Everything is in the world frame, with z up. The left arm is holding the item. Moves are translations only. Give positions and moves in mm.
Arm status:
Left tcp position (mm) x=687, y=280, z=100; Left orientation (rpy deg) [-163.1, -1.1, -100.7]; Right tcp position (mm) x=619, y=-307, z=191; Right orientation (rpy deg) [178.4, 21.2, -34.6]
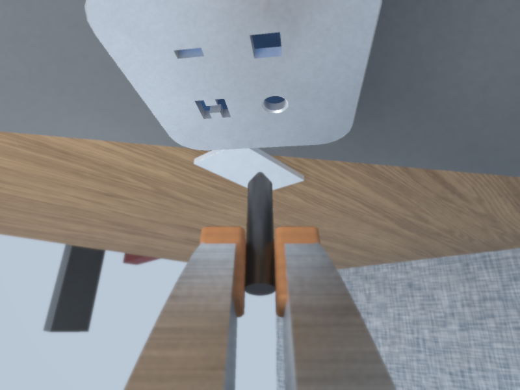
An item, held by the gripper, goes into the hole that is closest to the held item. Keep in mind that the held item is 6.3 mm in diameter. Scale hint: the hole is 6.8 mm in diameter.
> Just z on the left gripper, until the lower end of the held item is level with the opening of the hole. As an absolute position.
x=687, y=280, z=76
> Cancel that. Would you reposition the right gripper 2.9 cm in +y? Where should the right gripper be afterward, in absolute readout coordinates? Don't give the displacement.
x=619, y=-278, z=191
